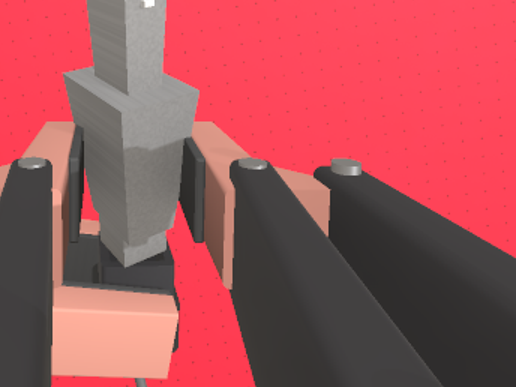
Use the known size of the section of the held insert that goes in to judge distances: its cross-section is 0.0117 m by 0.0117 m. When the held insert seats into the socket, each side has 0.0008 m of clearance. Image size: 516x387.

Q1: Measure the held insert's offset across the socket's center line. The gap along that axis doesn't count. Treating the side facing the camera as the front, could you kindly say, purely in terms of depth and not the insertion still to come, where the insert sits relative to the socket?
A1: In front of it
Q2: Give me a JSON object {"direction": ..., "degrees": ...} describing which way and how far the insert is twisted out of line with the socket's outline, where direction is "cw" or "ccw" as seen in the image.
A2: {"direction": "ccw", "degrees": 26}
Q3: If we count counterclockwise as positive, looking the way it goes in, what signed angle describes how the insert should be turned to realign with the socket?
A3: -26°
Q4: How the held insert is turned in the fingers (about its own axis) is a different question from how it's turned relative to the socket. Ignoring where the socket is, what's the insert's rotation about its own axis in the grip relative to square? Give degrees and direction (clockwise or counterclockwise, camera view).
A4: 29° counterclockwise
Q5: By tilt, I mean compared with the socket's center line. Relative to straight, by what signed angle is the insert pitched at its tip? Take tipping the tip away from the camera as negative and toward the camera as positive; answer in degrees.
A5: -8°
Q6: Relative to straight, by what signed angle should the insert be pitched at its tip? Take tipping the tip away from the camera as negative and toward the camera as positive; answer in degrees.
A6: +8°
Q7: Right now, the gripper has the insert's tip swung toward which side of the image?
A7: Right
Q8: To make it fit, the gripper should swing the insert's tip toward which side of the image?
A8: Left
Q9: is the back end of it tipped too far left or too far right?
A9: left
